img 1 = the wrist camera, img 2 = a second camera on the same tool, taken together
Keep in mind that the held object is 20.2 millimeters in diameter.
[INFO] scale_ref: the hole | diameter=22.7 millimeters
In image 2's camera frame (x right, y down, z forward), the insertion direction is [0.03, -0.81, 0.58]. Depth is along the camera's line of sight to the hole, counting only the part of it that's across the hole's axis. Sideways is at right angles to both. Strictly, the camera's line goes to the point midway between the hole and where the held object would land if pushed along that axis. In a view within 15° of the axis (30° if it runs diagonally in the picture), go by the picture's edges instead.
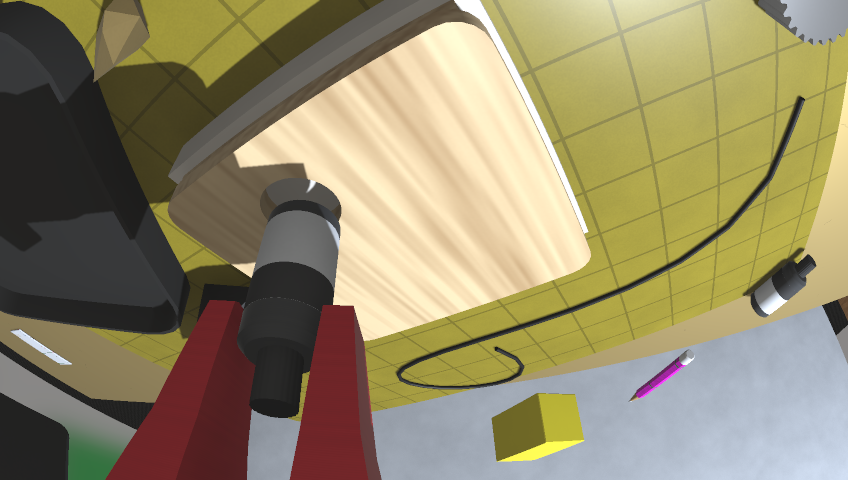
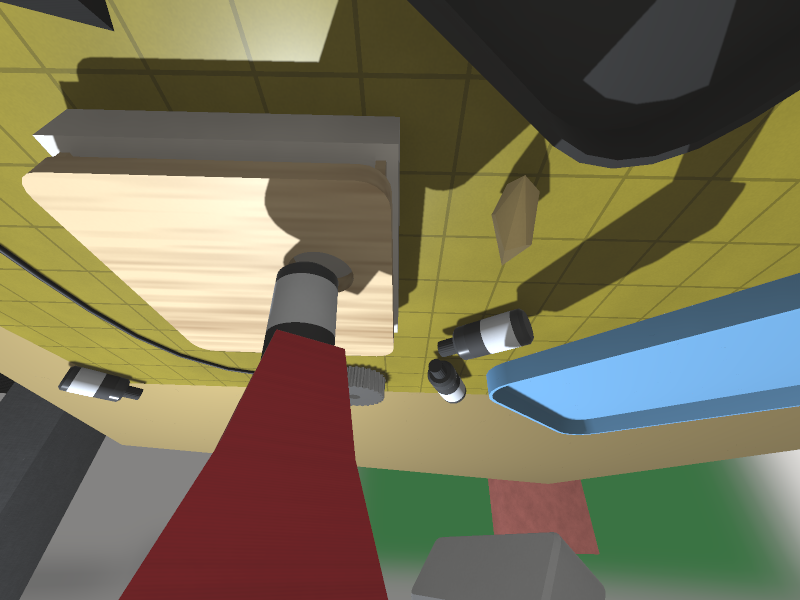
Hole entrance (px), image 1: (300, 208)
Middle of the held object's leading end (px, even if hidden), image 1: (305, 223)
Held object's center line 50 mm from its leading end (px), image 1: (275, 392)
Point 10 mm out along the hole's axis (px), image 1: (295, 236)
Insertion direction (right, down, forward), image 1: [-0.05, -0.77, 0.63]
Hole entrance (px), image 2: (321, 274)
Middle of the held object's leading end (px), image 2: (308, 276)
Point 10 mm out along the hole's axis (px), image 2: (316, 297)
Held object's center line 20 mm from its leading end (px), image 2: (302, 328)
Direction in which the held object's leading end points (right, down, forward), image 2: [-0.05, -0.84, 0.53]
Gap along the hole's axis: 2.0 mm
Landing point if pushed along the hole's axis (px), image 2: (309, 271)
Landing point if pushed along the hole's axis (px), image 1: (305, 217)
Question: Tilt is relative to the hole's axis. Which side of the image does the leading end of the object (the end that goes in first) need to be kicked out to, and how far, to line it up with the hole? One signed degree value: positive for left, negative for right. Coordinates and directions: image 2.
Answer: -6°
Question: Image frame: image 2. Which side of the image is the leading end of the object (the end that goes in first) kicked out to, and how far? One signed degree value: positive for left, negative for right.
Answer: 6°
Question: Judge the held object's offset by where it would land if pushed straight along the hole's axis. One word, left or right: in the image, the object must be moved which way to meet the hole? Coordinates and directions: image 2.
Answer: right
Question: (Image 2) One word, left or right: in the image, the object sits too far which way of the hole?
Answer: left
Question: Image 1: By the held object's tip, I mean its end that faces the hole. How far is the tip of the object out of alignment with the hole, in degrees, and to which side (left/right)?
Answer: 2 degrees, right
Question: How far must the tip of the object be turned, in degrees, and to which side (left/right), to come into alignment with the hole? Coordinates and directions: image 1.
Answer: 2 degrees, left
